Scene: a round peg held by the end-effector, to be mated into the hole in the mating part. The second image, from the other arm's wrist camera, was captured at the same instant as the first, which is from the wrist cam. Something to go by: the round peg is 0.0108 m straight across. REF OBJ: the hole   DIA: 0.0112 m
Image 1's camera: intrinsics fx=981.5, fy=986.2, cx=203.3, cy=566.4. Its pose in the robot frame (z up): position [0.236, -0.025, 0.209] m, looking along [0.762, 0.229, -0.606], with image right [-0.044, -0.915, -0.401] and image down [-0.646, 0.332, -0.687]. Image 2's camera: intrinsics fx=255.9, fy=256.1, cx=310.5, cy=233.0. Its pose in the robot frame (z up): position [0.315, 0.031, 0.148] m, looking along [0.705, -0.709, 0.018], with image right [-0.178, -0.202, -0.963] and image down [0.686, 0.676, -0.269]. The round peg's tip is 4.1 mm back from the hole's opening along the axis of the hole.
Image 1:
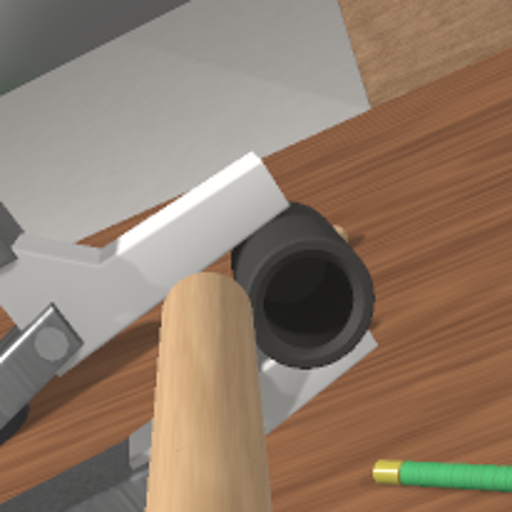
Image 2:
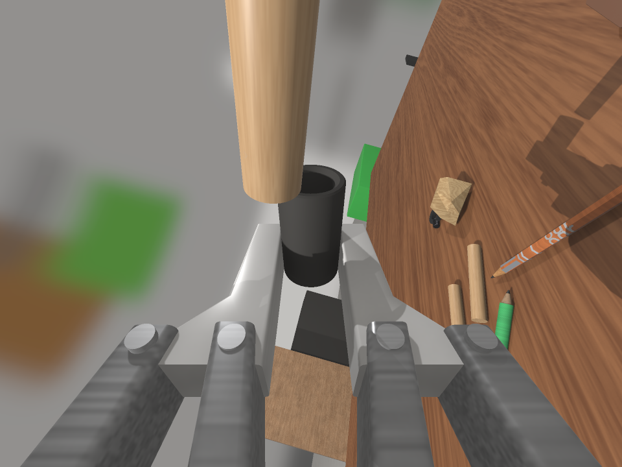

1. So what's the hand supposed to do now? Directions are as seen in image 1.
Swing the round peg's back end 9.0 degrees toward the top of the picture, pivoting on its tip. Shift the round peg 13 mm to the right. Then push it straight in.

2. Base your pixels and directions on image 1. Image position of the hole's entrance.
[309, 305]

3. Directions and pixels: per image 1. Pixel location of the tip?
[207, 316]

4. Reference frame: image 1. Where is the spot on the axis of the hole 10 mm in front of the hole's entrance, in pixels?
[320, 326]

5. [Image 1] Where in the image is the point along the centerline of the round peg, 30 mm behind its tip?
[208, 444]

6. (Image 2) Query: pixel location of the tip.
[272, 185]

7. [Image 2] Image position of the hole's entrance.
[310, 178]

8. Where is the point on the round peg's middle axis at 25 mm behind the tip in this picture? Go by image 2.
[273, 10]

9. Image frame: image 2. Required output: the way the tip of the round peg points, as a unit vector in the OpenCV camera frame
[-0.11, 0.69, 0.72]

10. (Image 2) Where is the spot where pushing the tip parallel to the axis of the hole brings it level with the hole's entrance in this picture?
[274, 203]

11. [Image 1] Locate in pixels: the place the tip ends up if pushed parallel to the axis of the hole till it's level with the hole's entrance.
[206, 308]

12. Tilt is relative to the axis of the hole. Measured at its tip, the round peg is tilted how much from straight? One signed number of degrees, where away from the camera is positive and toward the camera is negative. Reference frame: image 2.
+7.1°
